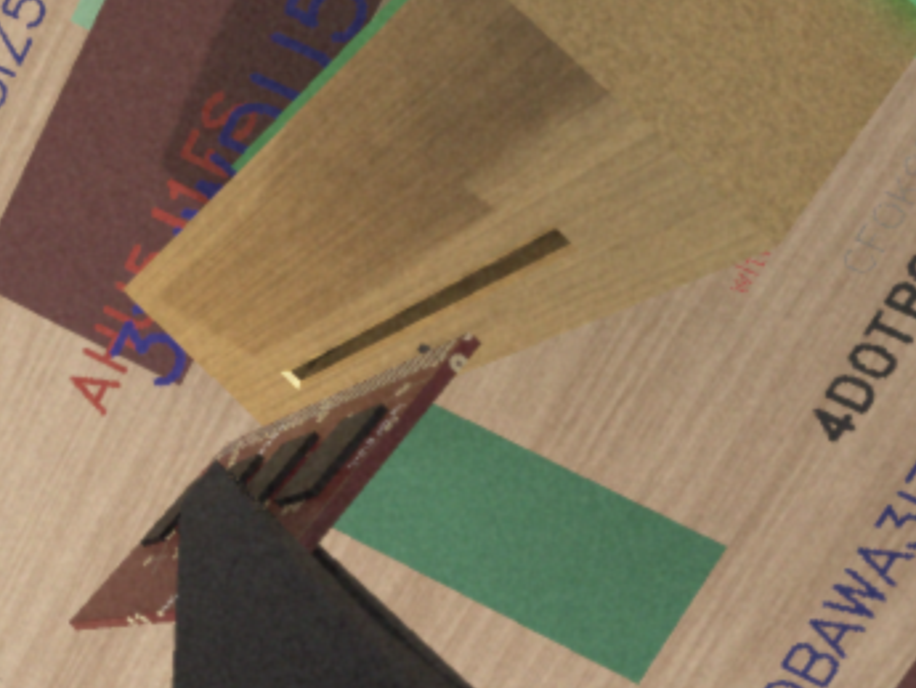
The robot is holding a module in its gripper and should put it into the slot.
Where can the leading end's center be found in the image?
(328, 402)

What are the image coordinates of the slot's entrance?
(399, 323)

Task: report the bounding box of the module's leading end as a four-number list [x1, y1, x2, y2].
[229, 333, 476, 449]

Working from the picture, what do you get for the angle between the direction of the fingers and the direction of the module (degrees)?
63 degrees

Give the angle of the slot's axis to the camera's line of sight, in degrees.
57 degrees

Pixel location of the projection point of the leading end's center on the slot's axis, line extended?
(330, 403)

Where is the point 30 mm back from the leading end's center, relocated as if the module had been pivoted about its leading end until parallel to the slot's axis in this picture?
(172, 582)

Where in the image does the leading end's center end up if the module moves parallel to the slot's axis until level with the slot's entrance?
(397, 322)
